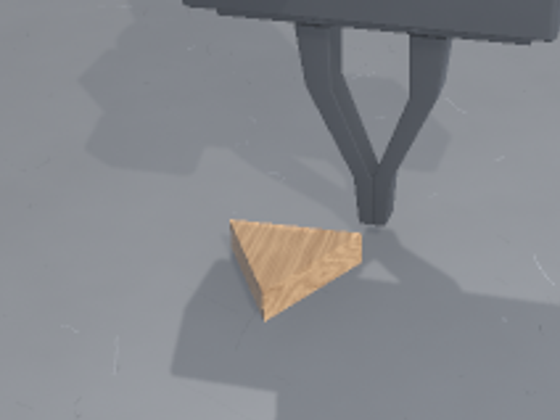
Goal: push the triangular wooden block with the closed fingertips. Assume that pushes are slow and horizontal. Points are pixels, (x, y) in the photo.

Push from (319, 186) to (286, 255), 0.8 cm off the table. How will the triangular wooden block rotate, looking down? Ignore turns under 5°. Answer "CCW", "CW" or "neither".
neither
